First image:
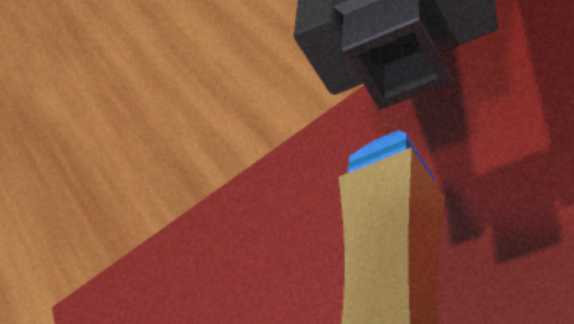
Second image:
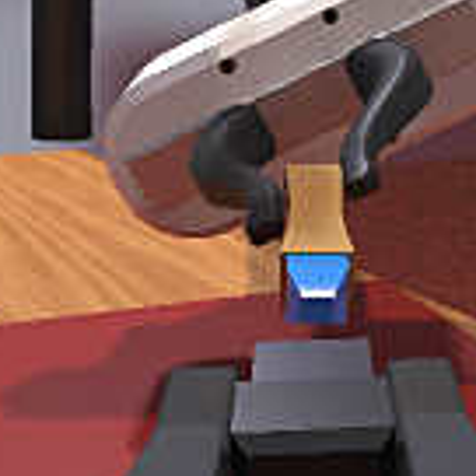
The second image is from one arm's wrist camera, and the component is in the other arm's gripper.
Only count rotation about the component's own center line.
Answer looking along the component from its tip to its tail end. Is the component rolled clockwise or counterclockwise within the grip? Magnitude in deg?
clockwise, 28°

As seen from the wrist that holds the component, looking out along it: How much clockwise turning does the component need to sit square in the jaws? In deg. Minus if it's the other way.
28

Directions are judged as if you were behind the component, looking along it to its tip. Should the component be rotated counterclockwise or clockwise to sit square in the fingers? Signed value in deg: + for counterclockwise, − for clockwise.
-28

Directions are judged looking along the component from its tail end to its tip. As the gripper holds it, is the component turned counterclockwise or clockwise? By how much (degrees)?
counterclockwise, 28°
